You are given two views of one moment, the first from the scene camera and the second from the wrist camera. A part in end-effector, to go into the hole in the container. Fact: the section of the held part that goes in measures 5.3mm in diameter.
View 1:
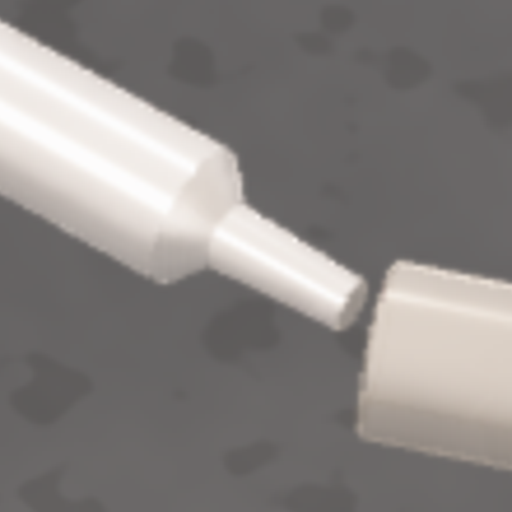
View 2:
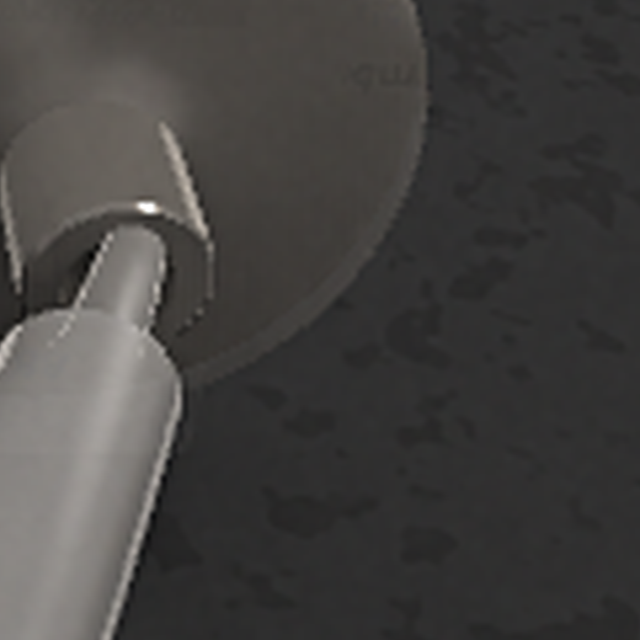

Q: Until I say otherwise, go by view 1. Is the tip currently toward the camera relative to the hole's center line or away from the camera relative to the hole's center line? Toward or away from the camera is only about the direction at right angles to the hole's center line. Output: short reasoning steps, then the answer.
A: View 1: tip at [351, 306], hole at [375, 349]
View 2: tip at [134, 253], hole at [118, 287]
Let g be the gap along the axis, d the offset away from view 1's camera, and s the offset downward in view 1
s ≈ -2.8 mm
In view 1 it looks 2.5 mm out along the axis: 0.99 g - 0.11 d = 2.5
In view 2 it looks 1.6 mm across the axis (right is positive): -0.86 d + 0.51 s = 1.6
Solving: g = 2.1 mm, d = -3.5 mm
Final answer: toward
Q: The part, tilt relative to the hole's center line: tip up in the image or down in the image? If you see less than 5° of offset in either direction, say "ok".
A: down
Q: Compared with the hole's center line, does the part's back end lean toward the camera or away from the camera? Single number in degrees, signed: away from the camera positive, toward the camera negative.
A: 13
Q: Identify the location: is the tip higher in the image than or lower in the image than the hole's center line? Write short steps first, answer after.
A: Tip at [351, 306], hole at [375, 349]
Gap along the axis ≈ 2.1 mm
Pushed straight in, it lands at [378, 311]
Its miss has a component of 37.3 px up in the image
Scale that way ≈ 13.33 px/mm
Offset = 37.3 / 13.33 = 2.8 mm
Final answer: higher
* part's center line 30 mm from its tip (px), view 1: [31, 124]
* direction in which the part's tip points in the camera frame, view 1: [0.81, 0.51, -0.30]
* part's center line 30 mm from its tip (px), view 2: [22, 562]
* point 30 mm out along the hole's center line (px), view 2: [199, 622]
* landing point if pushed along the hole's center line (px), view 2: [129, 234]
